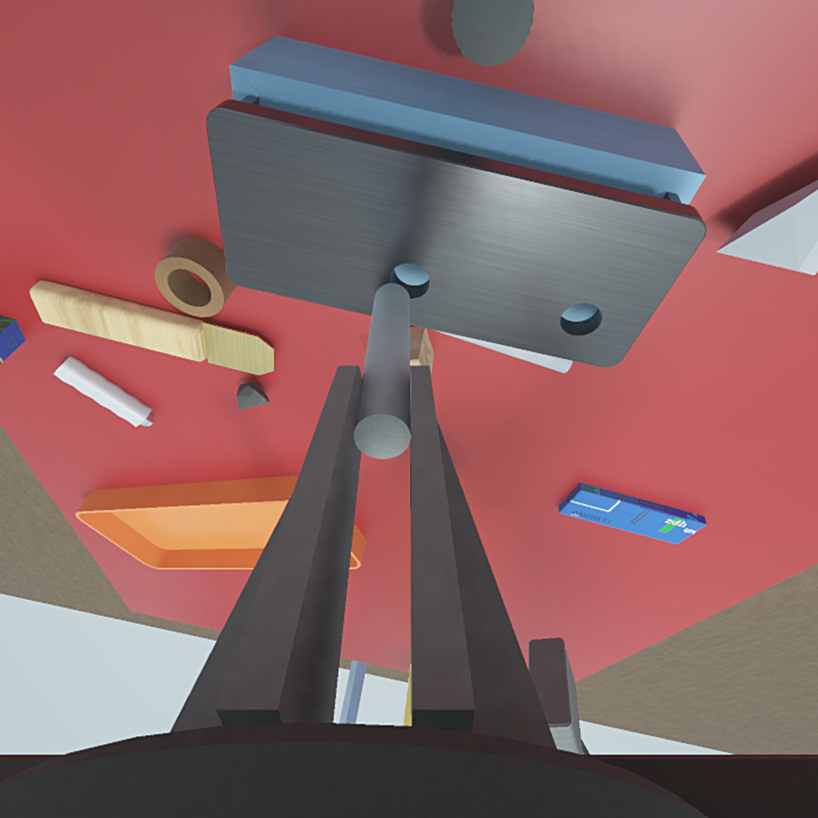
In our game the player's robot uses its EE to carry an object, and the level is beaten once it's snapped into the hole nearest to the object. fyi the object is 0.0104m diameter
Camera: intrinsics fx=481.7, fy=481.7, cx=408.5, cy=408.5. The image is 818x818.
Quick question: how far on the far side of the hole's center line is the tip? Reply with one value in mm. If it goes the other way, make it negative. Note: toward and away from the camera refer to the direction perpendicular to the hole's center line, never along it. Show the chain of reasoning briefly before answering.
Tip at [392, 300], hole at [409, 281]
Gap along the axis ≈ 1.9 mm
Pushed straight in, it lands at [393, 296]
Its miss has a component of 19.4 px away from the camera
Scale that way ≈ 2.91 px/mm
Offset = 19.4 / 2.91 = 6.7 mm
=> +6.7
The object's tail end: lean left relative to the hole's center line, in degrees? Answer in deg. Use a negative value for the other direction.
-5
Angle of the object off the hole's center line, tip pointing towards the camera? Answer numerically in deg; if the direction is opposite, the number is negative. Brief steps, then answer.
If it were straight, the object would be seen about 36° from end-on
It's seen about 22° from end-on
Its tail end leans 36 - 22 = 14° towards the camera, so its tip points away from the camera
=> -14
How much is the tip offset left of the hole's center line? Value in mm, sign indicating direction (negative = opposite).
+3.4
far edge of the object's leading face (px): [388, 316]
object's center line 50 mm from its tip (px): [385, 393]
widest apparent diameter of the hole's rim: 40 px
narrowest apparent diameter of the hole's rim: 34 px
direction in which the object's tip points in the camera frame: [0.00, -0.57, 0.82]
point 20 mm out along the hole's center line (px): [398, 324]
